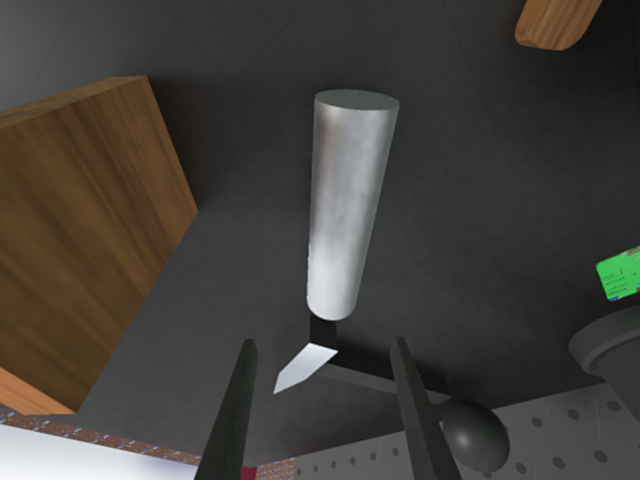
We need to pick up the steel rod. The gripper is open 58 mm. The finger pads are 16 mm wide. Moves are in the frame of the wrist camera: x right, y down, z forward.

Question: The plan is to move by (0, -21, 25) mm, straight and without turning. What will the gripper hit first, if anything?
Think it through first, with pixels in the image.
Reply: Path of the gripper's tip: (324, 346) to (322, 286)
Height above the table: 71 mm to 38 mm
Nothing is in the way.
Answer: Nothing
